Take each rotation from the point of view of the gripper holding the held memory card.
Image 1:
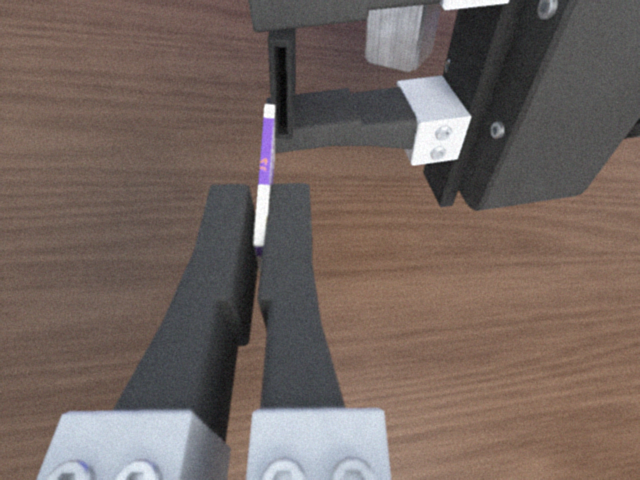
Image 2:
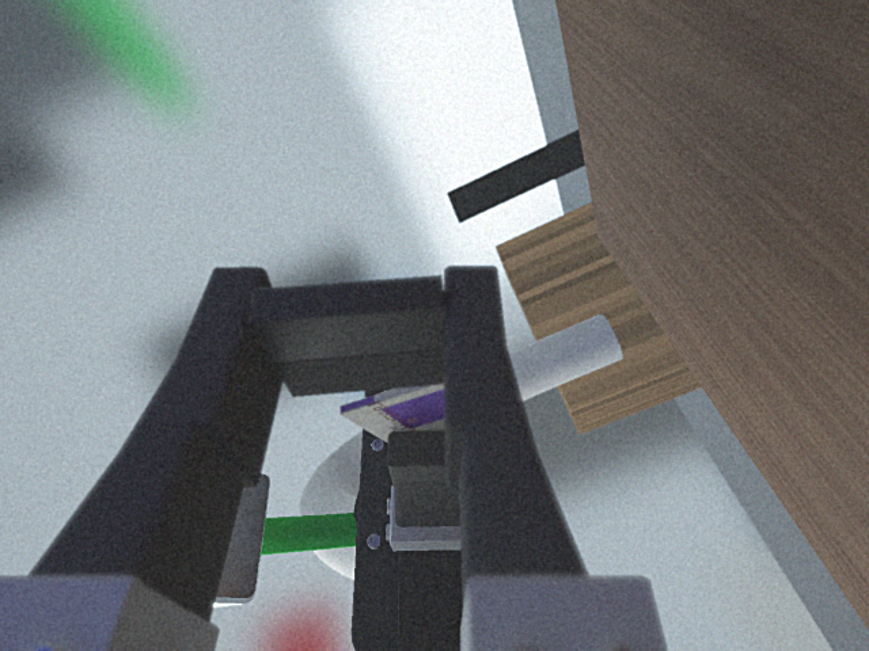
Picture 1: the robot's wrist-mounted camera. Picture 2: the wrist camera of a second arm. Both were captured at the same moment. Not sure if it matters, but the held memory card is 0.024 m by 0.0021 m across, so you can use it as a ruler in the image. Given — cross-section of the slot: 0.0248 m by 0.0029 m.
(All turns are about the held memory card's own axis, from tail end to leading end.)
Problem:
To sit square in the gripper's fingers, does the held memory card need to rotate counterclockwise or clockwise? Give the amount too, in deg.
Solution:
Counterclockwise, 8°
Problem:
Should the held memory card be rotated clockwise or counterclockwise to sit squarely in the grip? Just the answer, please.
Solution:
Counterclockwise
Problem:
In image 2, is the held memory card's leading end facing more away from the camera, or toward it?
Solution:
Toward
